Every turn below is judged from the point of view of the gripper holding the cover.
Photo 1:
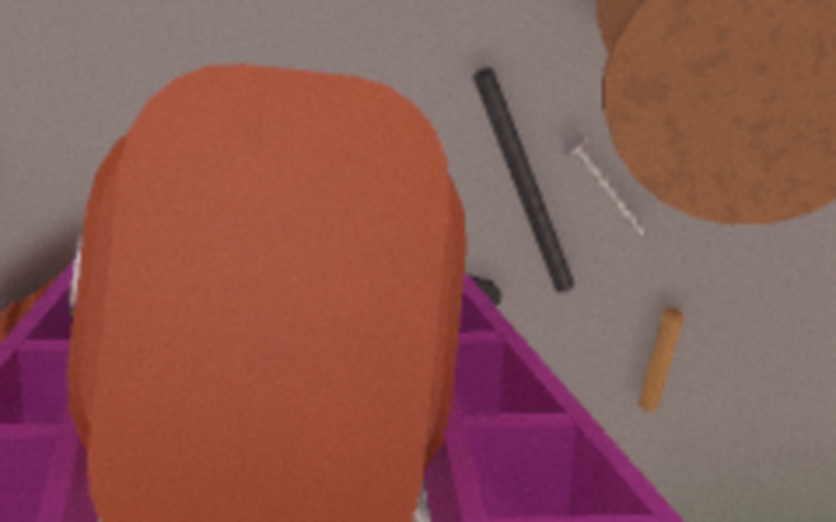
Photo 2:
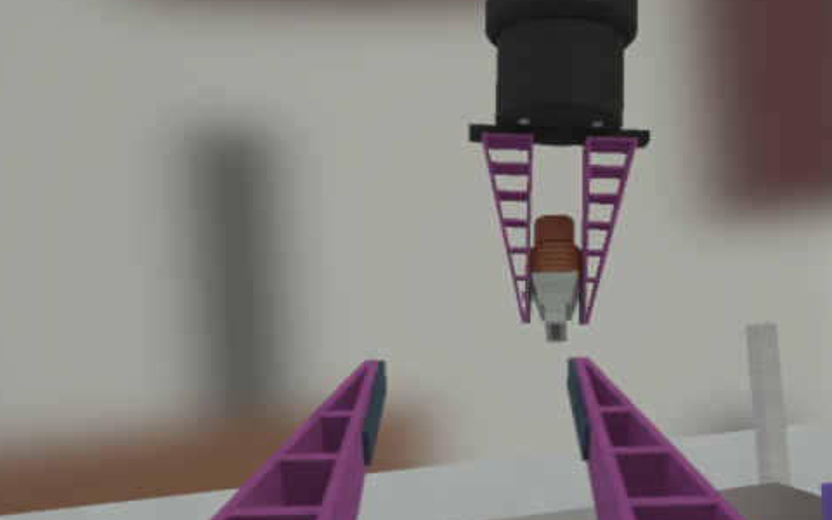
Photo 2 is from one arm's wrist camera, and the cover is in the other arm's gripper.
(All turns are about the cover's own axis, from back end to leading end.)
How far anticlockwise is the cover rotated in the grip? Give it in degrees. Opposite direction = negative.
-6
